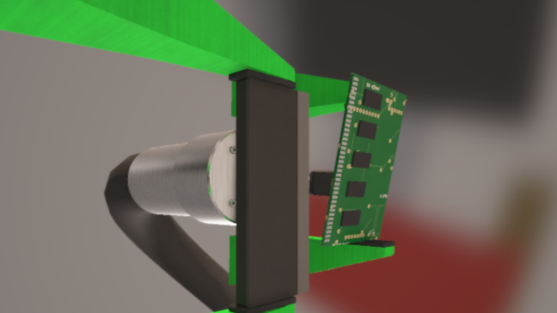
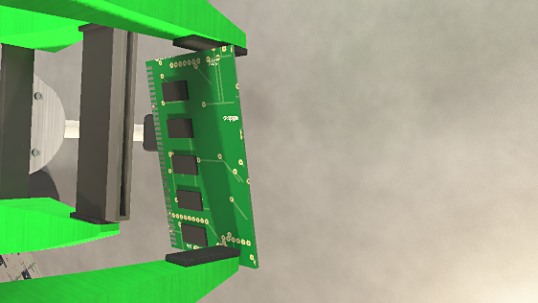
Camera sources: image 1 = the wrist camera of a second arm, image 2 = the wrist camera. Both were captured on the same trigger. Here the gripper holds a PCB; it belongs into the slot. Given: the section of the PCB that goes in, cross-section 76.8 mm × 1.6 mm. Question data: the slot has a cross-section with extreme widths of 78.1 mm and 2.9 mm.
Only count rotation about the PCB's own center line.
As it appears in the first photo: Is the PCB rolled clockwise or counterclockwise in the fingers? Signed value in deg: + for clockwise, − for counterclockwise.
+11.9

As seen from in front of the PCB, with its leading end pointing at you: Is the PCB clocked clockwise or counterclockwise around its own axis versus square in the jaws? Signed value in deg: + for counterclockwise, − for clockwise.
-11.9

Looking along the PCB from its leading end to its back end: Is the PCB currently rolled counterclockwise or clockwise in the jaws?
Clockwise

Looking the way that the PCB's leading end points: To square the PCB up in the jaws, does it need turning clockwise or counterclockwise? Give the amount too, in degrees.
Clockwise, 11.9°
